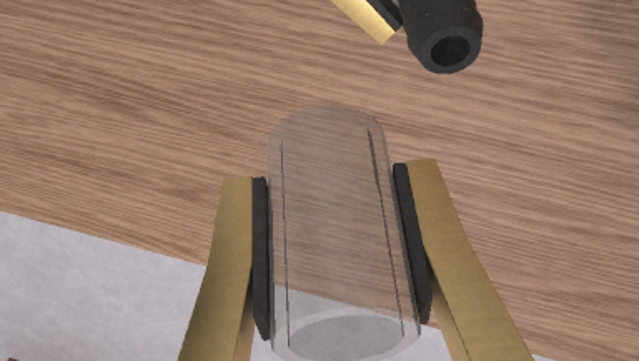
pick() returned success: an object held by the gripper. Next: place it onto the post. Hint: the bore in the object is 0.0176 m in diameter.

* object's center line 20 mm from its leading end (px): [335, 235]
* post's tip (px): [450, 51]
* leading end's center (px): [326, 145]
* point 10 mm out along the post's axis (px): [460, 83]
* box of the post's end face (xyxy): [419, 26, 481, 74]
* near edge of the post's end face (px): [448, 27]
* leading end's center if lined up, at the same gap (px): [475, 131]
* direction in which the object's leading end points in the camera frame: [-0.09, -0.78, 0.62]
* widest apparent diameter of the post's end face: 63 px
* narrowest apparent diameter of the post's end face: 45 px
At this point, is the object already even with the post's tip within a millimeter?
no
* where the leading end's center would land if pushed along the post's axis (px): [318, 63]
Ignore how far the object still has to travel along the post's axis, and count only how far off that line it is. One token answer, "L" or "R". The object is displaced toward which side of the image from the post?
L
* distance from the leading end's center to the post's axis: 28.7 mm
